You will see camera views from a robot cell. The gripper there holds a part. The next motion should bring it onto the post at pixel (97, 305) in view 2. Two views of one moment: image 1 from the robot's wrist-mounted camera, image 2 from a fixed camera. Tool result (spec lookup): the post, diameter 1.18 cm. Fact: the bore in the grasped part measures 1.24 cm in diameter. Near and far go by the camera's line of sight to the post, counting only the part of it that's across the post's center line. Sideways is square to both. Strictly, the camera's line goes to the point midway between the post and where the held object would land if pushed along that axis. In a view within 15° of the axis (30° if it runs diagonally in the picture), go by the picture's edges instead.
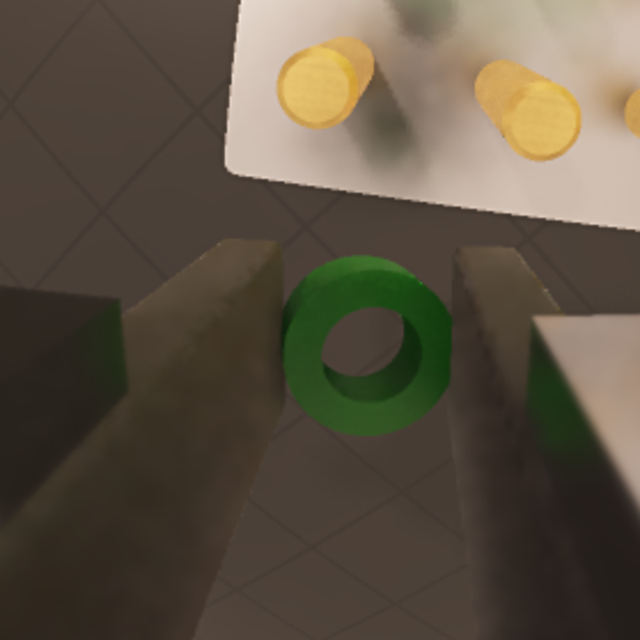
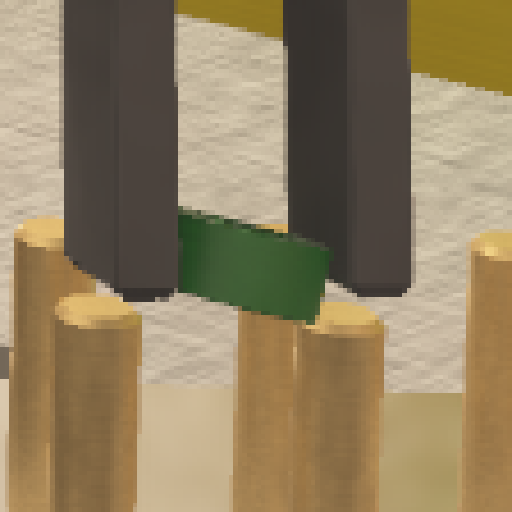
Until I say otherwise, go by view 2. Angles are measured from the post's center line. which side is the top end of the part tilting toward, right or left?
right

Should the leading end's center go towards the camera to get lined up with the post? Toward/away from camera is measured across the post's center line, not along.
No

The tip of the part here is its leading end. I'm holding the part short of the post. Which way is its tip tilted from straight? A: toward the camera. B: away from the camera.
A

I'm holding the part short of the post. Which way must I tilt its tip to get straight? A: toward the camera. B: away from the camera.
B

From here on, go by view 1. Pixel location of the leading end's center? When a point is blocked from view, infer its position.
(358, 333)

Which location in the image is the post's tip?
(315, 89)

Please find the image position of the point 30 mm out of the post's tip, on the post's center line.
(271, 126)

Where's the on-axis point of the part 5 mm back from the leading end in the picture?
(365, 344)

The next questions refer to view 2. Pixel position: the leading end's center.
(230, 300)

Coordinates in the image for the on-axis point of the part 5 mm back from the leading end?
(238, 261)

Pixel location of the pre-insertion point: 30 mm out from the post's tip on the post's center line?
(104, 92)

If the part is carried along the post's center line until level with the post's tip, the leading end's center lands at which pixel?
(227, 390)

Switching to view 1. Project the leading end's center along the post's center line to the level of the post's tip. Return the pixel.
(364, 296)

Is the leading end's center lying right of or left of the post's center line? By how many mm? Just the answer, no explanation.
17.2 mm right

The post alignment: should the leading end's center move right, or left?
Left
